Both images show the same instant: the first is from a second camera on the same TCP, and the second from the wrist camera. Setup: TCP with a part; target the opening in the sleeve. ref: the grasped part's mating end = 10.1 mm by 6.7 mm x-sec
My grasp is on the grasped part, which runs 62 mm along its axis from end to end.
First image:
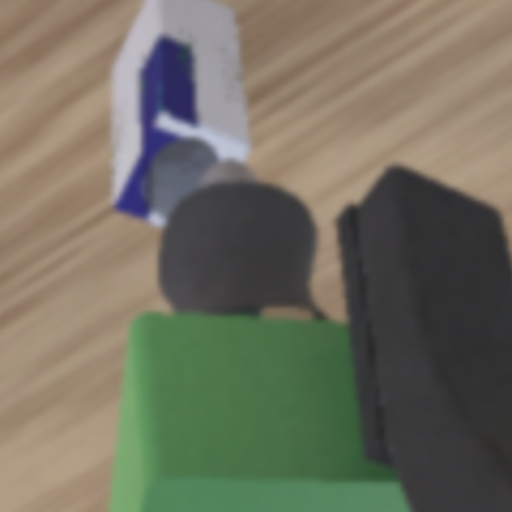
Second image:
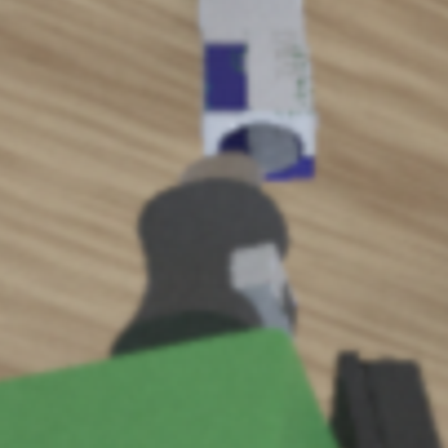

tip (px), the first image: (226, 200)
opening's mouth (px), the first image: (181, 179)
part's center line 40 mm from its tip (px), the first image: (275, 444)
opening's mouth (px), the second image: (259, 149)
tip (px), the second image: (221, 176)
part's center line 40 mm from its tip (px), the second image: (184, 429)
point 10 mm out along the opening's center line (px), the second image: (263, 198)
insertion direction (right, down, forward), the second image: [-0.03, -0.67, 0.74]
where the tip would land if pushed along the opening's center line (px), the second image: (220, 133)
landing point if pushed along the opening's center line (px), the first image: (221, 153)

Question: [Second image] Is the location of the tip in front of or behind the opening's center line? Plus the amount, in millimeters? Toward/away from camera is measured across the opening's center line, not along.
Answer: in front, 2.7 mm

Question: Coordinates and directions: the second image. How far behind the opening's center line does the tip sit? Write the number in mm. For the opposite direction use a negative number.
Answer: -2.7

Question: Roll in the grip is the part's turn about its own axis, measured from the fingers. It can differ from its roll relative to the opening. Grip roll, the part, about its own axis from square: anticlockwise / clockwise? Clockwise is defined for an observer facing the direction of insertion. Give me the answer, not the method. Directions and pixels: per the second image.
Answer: anticlockwise

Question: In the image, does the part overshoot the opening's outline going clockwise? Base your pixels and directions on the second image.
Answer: No.

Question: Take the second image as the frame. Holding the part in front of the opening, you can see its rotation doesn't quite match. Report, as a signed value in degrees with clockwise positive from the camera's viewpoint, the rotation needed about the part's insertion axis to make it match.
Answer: +17 degrees

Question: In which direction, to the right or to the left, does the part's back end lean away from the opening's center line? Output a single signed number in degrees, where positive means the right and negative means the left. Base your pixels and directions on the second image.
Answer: -6
